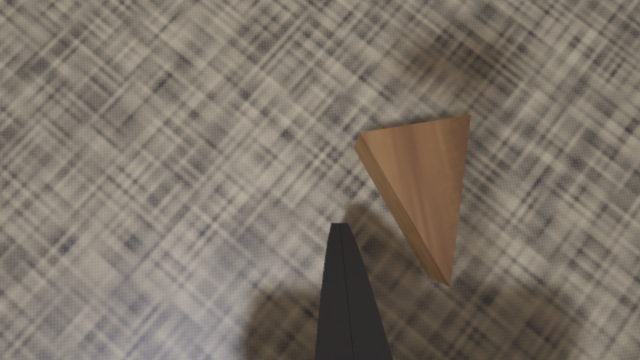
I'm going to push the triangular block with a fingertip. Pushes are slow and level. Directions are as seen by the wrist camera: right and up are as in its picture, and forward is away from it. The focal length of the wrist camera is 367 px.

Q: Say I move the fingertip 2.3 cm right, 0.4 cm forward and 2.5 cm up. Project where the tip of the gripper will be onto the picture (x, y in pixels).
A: (396, 165)

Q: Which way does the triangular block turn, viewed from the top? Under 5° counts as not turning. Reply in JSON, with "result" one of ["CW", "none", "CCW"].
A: {"result": "CW"}
